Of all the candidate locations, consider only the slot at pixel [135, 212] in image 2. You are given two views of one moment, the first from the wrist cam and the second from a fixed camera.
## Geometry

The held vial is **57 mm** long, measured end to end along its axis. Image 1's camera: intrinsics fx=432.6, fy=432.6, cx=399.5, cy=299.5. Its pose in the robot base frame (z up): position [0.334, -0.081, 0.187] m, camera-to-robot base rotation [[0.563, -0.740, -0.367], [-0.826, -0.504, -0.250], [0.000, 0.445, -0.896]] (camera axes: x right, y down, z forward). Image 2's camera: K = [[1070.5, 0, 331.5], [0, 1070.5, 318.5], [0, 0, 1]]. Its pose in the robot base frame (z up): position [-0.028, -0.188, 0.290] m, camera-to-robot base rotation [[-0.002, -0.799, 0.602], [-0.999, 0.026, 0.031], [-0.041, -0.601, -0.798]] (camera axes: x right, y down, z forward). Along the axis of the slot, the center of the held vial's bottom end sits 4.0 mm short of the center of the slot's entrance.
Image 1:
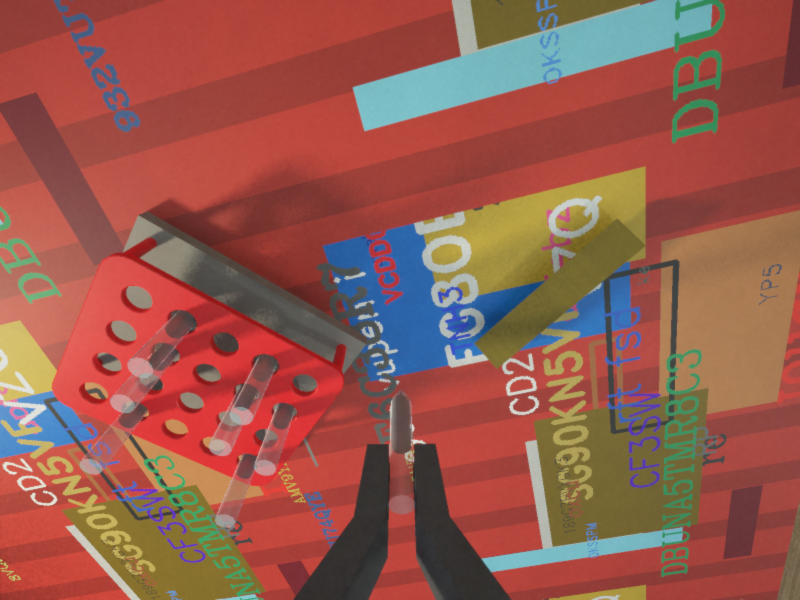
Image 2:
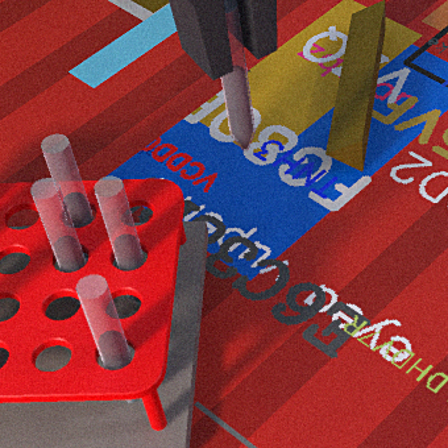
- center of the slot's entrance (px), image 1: (304, 385)
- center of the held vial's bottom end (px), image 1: (400, 391)
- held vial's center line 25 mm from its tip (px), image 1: (401, 432)
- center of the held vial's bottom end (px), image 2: (245, 148)
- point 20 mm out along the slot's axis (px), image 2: (123, 168)
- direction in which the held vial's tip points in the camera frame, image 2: [0.05, 0.62, 0.79]
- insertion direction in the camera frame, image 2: [0.04, 0.60, 0.80]
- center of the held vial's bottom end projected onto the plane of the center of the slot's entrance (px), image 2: (246, 157)
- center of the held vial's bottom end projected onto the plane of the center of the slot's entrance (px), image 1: (400, 386)

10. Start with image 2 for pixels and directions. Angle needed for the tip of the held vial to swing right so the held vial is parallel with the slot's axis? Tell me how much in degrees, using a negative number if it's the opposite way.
0

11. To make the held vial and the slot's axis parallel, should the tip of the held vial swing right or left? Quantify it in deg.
0°

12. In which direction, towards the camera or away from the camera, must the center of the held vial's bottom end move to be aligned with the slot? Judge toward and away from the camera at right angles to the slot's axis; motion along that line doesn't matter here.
towards

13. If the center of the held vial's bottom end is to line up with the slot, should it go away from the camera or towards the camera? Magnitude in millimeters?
15.5 mm towards

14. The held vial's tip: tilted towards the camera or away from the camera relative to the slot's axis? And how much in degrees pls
1° towards

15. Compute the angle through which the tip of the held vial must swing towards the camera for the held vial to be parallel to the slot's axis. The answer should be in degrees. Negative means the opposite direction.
-1
